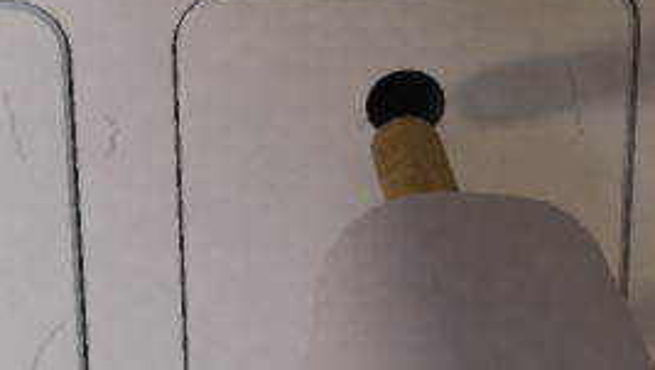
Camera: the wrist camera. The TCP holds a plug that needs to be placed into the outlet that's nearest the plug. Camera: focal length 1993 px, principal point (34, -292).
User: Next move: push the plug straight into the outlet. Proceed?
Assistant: Not yet. Turn the plug 6 deg counterclockwise, as seen from its rear end. Move the plug 1.8 mm right. Then push it straight in.
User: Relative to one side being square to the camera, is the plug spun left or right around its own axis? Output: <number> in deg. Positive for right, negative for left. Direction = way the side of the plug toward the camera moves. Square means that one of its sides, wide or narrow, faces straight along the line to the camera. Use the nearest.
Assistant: 20
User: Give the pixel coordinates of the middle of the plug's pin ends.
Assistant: (388, 273)
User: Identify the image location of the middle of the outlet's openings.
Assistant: (404, 233)
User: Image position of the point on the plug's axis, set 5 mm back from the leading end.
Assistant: (401, 321)
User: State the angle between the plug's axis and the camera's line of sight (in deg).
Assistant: 36
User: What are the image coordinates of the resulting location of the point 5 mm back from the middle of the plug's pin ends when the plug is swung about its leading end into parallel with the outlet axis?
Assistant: (401, 321)
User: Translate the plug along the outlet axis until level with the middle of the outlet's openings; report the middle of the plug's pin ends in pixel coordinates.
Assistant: (379, 243)
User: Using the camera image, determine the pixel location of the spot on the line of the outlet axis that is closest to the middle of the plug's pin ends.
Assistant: (414, 262)
